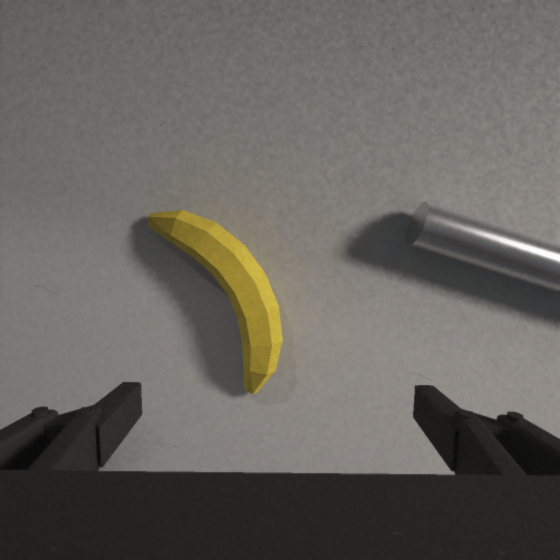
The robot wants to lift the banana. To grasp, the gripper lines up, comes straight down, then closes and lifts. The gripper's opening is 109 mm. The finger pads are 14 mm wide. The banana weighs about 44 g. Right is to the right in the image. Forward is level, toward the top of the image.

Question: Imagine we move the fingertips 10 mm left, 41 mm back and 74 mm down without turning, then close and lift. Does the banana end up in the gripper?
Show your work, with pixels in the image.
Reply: Open fingertips: (173, 408) and (351, 410)
Their height above the table: 17 mm
Way in: clear.
Between the pads: nothing. They close 9 mm short of it.
Answer: No
